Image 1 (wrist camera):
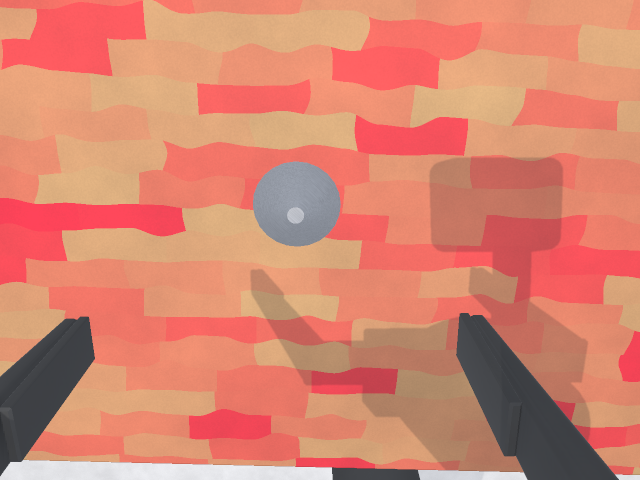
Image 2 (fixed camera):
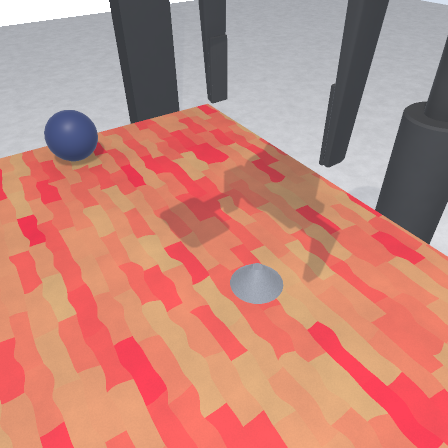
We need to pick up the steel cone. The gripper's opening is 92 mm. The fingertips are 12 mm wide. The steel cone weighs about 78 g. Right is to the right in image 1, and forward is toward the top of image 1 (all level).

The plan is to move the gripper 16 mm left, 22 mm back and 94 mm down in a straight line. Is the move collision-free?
Yes.
